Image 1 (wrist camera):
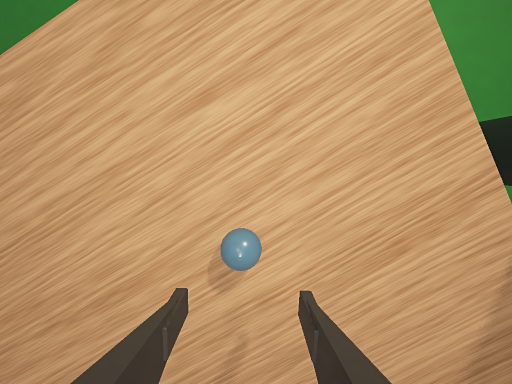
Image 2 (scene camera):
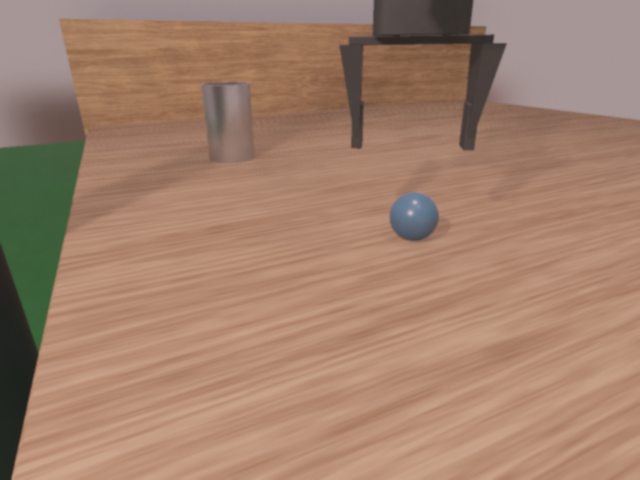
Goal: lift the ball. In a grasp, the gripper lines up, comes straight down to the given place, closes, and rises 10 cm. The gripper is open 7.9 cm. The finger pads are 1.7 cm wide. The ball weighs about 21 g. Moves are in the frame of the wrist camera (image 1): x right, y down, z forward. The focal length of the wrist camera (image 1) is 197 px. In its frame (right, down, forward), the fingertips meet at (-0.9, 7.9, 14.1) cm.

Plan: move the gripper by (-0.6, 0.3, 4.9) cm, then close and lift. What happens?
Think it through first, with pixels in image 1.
Open fingertips: (199, 276) and (281, 277)
Their height above the table: 2.7 cm
Way in: clear.
The fingers overlap it by 0.5 cm from their tips.
They meet a corner or a slope.
That's too steep for friction to hold.
Answer: It slips out as the fingers close.
